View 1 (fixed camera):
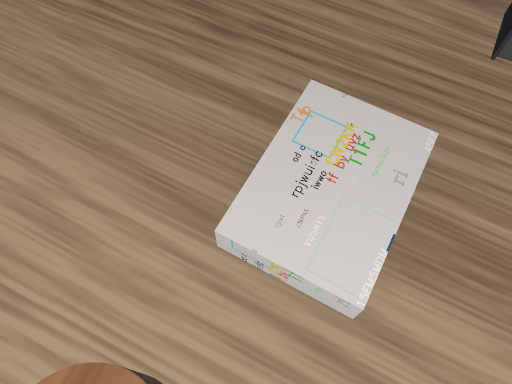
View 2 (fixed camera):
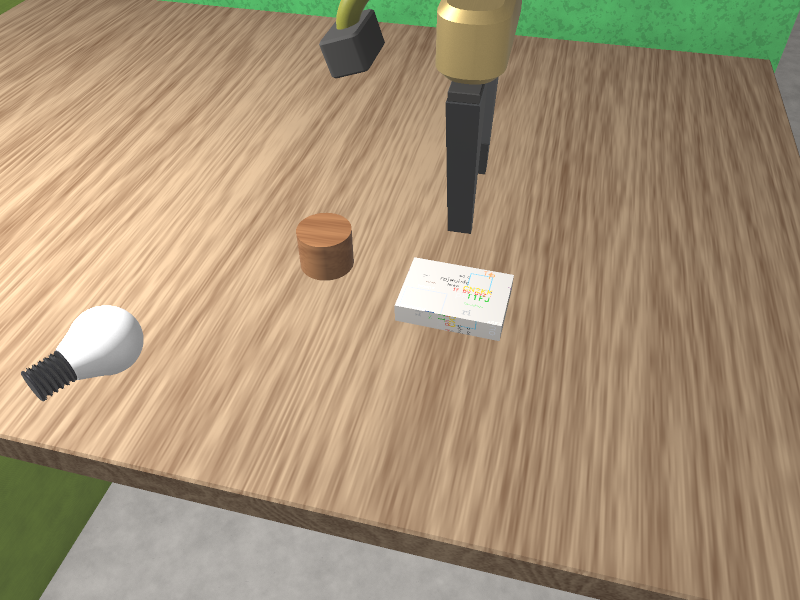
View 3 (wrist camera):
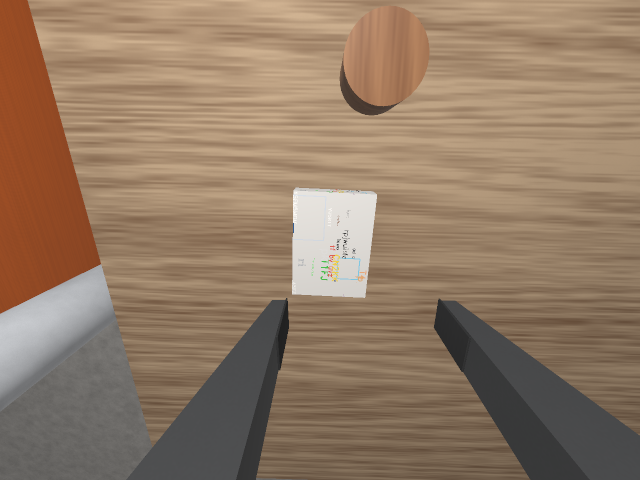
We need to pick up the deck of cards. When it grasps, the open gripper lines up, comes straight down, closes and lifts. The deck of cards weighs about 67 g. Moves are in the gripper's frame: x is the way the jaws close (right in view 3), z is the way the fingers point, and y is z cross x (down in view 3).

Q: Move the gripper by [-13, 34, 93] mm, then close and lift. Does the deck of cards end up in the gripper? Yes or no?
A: Yes

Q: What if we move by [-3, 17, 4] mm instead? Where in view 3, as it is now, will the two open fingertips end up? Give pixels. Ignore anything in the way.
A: [284, 336] and [421, 336]

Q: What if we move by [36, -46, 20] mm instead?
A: [363, 207] and [506, 206]

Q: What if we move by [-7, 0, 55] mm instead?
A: [288, 264] and [391, 264]

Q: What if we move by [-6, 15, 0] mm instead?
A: [278, 338] and [420, 339]
